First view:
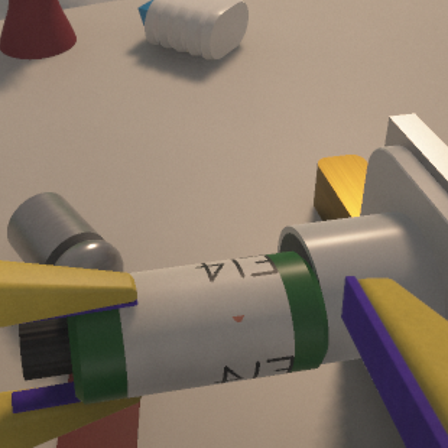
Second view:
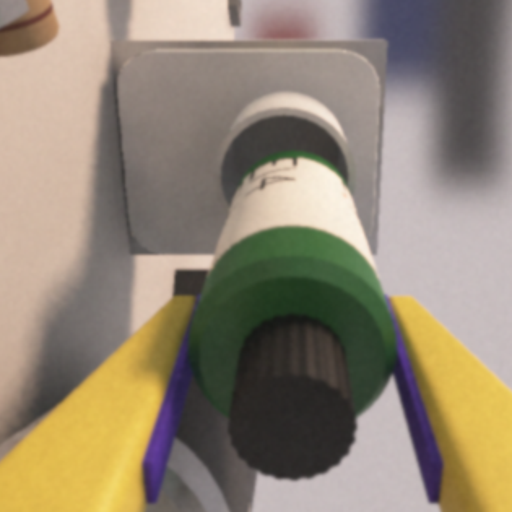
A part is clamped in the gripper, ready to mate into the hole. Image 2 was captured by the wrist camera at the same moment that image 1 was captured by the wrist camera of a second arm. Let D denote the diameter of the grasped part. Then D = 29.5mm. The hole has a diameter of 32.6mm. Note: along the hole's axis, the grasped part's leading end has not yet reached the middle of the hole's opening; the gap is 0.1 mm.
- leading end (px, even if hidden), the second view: [292, 204]
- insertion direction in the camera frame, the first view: [0.99, -0.11, 0.10]
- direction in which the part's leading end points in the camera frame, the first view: [0.99, -0.11, 0.10]
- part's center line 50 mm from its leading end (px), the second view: [292, 310]
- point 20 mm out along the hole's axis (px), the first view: [227, 304]

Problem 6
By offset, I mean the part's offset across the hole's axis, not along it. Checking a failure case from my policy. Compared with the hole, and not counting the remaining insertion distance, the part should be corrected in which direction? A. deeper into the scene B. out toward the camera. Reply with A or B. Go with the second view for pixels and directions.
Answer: B
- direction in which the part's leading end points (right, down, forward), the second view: [0.00, -0.26, 0.97]
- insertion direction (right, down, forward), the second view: [0.00, -0.26, 0.97]
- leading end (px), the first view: [309, 307]
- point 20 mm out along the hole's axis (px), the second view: [283, 205]
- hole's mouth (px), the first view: [299, 293]
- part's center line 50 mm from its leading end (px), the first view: [119, 335]
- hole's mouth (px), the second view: [284, 178]
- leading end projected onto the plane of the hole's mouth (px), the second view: [292, 204]
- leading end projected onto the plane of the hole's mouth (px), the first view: [309, 307]

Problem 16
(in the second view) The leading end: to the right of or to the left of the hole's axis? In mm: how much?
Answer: right, 2.2 mm

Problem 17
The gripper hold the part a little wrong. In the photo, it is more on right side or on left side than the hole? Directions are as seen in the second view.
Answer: Right side
